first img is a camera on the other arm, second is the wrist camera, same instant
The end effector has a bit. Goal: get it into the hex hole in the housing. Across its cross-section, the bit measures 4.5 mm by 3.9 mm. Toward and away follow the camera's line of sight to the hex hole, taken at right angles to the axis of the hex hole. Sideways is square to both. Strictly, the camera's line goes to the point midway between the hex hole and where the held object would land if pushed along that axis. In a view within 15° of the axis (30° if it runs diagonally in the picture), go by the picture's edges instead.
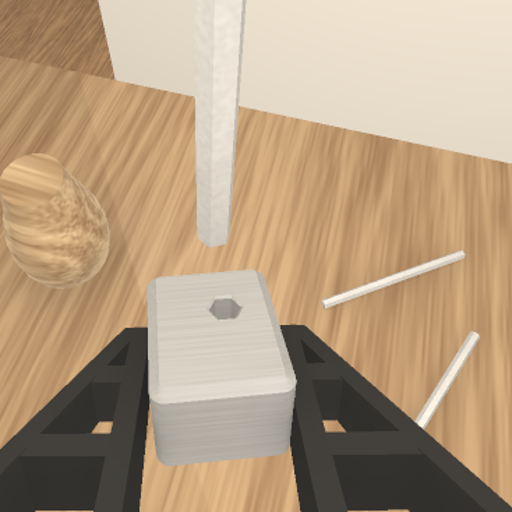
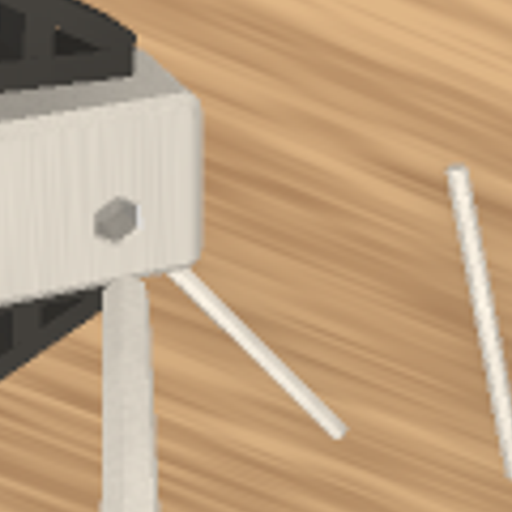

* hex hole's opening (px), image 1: (225, 307)
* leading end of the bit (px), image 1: (213, 234)
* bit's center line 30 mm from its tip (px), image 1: (219, 34)
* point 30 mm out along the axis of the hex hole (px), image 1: (224, 136)
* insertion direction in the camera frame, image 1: [0.04, 0.86, 0.51]
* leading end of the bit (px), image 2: (126, 294)
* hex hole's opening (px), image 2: (118, 221)
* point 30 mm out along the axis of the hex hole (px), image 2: (235, 361)
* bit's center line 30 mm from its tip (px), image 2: (130, 485)
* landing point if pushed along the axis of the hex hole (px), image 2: (62, 211)
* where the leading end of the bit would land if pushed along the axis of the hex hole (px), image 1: (215, 337)
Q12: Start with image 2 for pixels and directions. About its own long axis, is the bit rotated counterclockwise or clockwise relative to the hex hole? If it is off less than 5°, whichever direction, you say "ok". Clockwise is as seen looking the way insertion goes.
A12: counterclockwise
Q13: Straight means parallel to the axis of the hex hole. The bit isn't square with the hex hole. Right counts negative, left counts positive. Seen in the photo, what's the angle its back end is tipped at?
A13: 16°
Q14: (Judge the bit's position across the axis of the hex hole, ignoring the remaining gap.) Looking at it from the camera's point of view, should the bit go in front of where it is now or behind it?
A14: behind
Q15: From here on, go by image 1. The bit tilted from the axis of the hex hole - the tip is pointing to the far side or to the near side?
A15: far side
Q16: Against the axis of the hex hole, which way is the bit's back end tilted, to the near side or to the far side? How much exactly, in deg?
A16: near side, 20°
